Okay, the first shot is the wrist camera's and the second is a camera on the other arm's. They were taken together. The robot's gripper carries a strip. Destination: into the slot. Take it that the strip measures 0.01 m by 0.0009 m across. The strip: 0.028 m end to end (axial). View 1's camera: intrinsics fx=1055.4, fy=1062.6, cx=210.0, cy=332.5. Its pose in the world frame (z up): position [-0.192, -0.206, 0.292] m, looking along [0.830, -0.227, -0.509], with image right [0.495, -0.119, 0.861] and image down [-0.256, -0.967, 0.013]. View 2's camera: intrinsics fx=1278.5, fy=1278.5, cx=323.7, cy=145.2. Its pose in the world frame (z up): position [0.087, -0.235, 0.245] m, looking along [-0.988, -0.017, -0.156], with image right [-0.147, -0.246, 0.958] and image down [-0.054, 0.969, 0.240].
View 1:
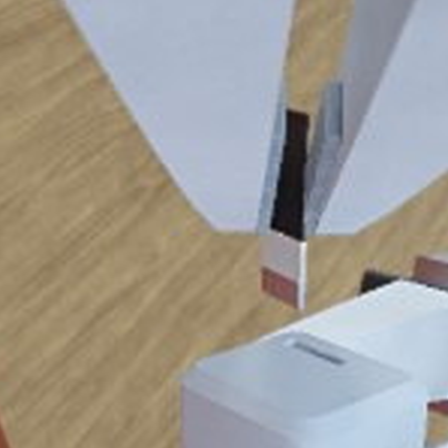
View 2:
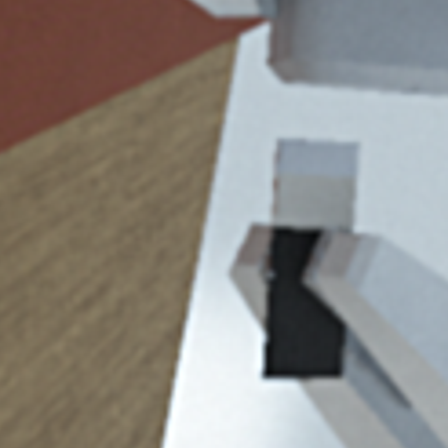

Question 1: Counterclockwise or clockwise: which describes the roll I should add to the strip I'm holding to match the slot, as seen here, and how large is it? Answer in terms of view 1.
Counterclockwise, 11°.

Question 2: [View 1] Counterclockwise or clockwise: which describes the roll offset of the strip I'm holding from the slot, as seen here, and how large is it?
Clockwise, 11°.

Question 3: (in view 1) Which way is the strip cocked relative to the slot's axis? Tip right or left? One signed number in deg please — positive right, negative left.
0

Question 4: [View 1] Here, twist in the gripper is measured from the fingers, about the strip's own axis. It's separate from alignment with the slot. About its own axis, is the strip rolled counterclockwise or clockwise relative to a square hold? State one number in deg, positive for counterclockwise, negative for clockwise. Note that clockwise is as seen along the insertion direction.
+31

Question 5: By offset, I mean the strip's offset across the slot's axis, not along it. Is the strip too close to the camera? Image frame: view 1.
No.

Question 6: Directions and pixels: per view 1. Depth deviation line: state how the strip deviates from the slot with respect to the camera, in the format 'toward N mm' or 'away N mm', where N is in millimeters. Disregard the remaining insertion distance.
away 3.6 mm

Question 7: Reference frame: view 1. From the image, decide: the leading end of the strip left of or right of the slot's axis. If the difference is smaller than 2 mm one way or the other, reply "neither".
Left

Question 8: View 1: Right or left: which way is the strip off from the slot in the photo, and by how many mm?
Left, 5.1 mm

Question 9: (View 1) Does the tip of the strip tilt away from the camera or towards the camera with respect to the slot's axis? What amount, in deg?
0°
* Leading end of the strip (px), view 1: (282, 300)
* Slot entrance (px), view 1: (316, 352)
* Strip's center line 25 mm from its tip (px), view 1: (286, 127)
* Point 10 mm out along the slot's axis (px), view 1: (318, 286)
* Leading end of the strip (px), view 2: (318, 140)
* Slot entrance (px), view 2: (377, 87)
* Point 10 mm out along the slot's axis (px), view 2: (371, 174)
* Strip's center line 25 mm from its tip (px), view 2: (303, 357)
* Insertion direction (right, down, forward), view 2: [0.07, -1.00, -0.01]
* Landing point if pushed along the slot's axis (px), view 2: (322, 83)
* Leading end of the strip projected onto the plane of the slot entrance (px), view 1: (281, 341)
